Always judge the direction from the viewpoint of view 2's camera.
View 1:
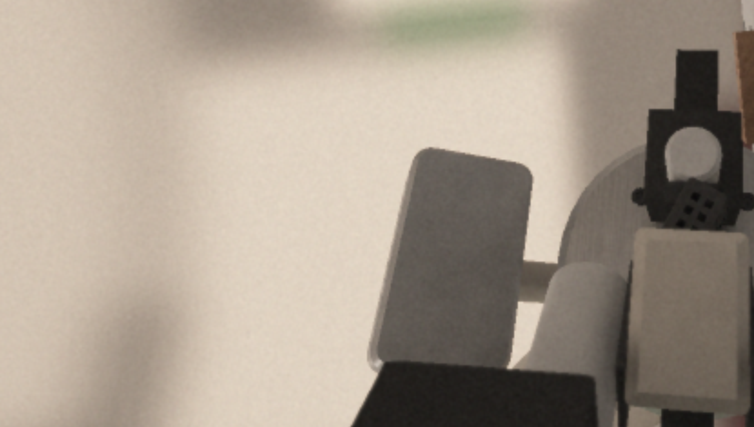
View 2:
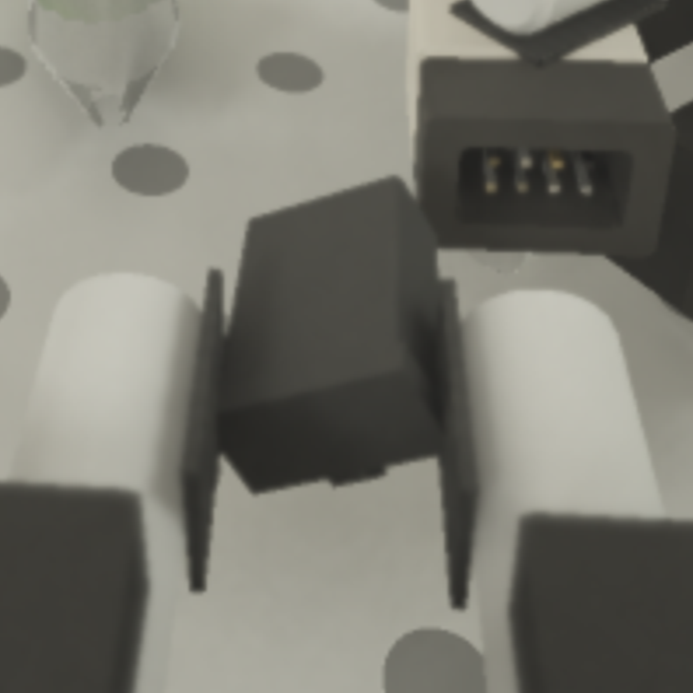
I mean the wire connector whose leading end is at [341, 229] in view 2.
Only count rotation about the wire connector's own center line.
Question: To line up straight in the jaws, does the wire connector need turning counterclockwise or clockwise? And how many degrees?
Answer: clockwise, 27°

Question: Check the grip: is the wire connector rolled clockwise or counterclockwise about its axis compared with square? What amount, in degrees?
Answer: counterclockwise, 27°
